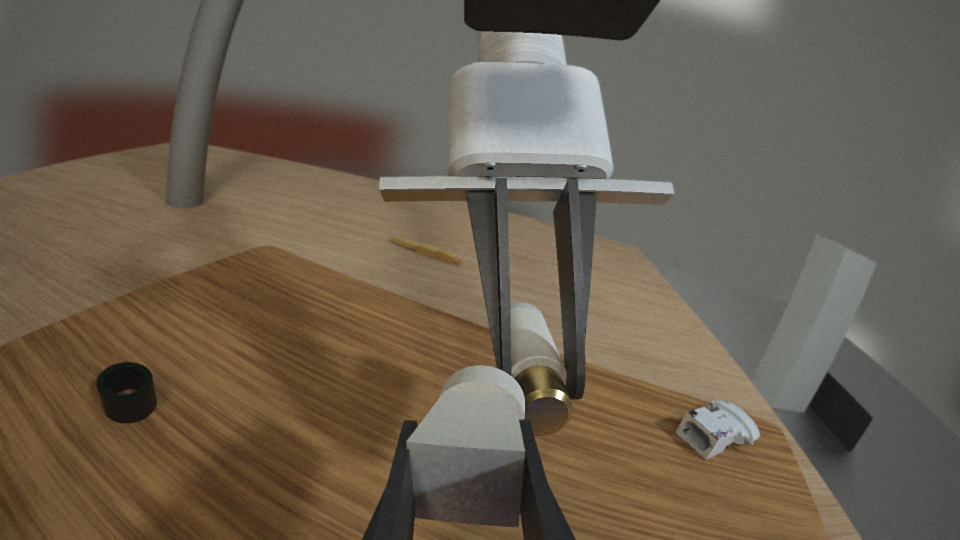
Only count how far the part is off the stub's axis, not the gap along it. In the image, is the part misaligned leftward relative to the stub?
Yes

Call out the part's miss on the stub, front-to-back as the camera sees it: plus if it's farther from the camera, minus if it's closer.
-13.0 mm

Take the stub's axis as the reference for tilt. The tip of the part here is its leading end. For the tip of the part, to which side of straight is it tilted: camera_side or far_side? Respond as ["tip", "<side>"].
["tip", "far_side"]

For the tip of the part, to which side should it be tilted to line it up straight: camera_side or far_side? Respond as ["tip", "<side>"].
["tip", "camera_side"]

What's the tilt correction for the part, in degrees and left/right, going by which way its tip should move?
8° left
